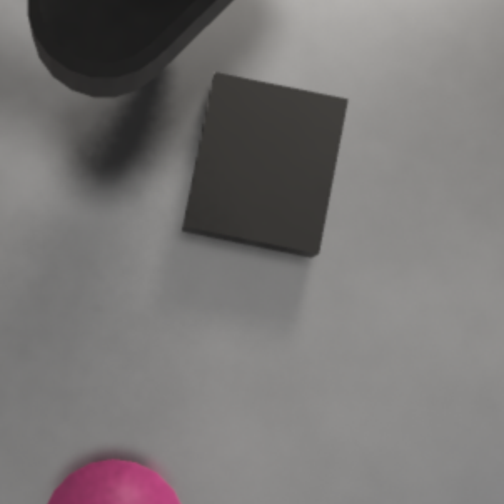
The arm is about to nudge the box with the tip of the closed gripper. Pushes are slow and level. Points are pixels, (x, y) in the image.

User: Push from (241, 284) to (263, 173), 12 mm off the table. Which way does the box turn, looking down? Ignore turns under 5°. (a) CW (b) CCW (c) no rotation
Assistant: c
